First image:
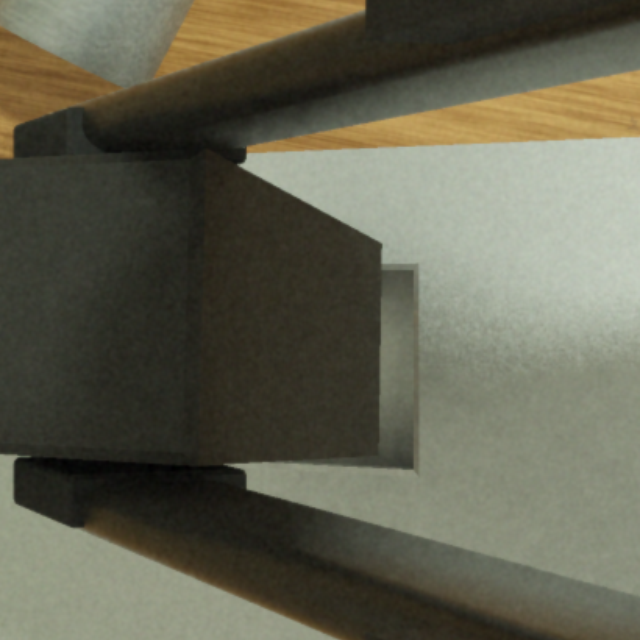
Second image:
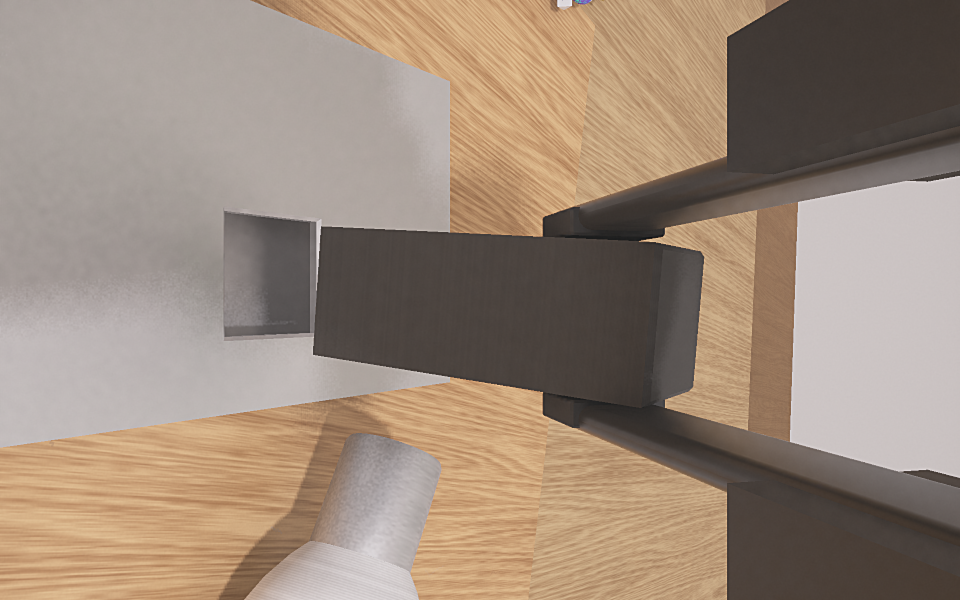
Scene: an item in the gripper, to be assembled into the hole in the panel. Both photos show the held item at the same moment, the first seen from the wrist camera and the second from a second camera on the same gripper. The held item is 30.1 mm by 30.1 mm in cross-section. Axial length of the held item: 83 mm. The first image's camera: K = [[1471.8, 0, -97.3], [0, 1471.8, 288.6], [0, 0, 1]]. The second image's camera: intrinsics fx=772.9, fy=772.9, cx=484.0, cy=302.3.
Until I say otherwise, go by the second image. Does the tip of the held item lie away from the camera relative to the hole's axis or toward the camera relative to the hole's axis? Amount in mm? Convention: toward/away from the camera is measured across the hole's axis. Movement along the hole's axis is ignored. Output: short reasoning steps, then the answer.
Tip at (355, 291), hole at (275, 275)
Gap along the axis ≈ 30.6 mm
Pushed straight in, it lands at (272, 292)
Its miss has a component of 4.3 px toward the camera
Scale that way ≈ 2.84 px/mm
Offset = 4.3 / 2.84 = 1.5 mm
So: toward, 1.5 mm
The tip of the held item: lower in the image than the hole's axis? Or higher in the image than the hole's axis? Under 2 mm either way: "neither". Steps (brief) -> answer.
Tip at (355, 291), hole at (275, 275)
Gap along the axis ≈ 30.6 mm
Pushed straight in, it lands at (272, 292)
Its miss has a component of 16.2 px down in the image
Scale that way ≈ 3.66 px/mm
Offset = 16.2 / 3.66 = 4.4 mm
So: lower
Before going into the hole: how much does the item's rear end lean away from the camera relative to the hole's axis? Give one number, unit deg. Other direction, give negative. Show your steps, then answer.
If it were straight, the item would be seen about 47° from end-on
It's seen about 50° from end-on
Its rear end leans 50 - 47 = 3° away from the camera, so its tip points toward the camera
So: 3
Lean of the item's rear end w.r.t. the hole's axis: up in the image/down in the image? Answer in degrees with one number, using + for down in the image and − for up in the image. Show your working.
Tip at (355, 291)
50 mm back along its center line: (532, 309)
If it were straight, that would be at (527, 289)
The difference has a component of 20.2 px down in the image
At about 4.61 px/mm, that's 20.2 / 4.61 = 4.4 mm
Its rear end leans asin(4.4 / 50) = 5° that way, so its tip points up in the image
So: 5
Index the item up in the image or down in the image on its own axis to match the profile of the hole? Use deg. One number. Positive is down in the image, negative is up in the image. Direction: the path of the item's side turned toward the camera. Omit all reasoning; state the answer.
0
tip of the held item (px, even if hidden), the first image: (276, 347)
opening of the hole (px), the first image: (310, 367)
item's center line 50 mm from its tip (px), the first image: (162, 325)
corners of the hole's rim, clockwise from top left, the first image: (213, 270), (412, 269), (412, 470), (213, 460)
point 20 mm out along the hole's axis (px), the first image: (283, 373)
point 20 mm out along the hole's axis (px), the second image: (328, 274)
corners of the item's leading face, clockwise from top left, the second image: (320, 231), (393, 239), (386, 343), (313, 348)
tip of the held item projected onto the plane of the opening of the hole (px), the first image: (318, 340)
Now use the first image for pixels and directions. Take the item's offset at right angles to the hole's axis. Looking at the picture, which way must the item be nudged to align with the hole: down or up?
Down
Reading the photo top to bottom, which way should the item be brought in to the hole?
Toward the bottom
